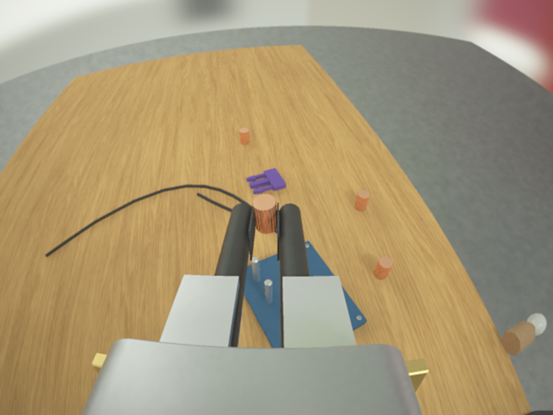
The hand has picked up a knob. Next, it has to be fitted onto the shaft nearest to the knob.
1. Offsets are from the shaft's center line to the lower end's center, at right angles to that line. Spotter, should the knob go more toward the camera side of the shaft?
Yes
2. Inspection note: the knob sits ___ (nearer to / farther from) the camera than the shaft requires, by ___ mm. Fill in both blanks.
Farther from, 2.6 mm
